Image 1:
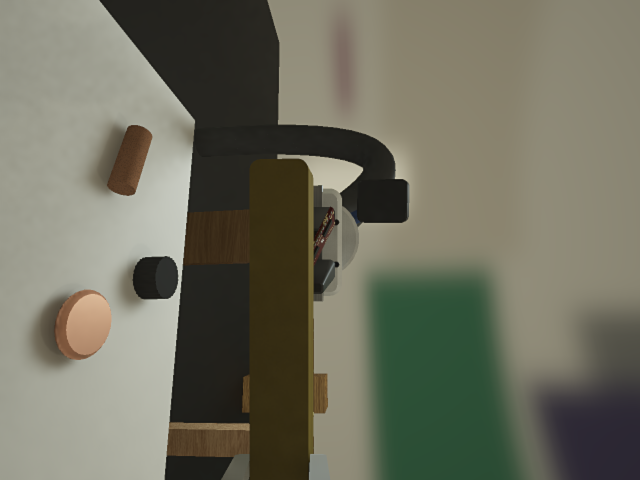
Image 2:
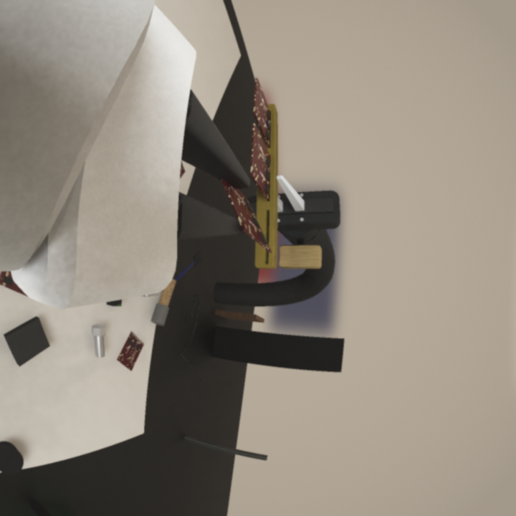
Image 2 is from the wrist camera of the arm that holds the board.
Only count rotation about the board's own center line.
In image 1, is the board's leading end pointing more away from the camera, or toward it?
Toward
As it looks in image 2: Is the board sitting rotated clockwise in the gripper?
No
